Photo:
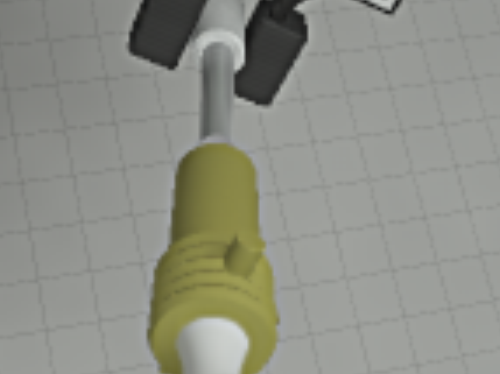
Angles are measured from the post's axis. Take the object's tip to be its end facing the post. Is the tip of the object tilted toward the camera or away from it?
away
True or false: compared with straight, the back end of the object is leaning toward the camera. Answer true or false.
true
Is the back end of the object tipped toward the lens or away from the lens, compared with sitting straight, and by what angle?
Toward the lens, 6°
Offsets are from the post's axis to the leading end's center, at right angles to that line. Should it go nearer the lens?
No
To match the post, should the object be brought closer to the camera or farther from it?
Farther
